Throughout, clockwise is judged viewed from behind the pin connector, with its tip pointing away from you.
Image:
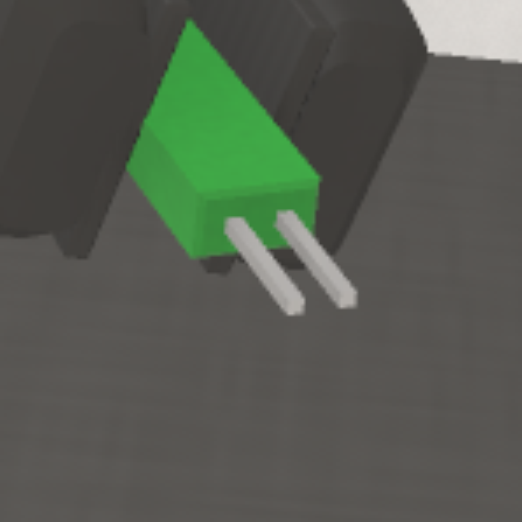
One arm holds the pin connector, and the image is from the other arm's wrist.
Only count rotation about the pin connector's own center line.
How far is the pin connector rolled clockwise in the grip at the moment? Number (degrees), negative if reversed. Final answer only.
15
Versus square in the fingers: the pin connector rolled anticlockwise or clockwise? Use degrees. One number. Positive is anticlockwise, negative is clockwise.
-15
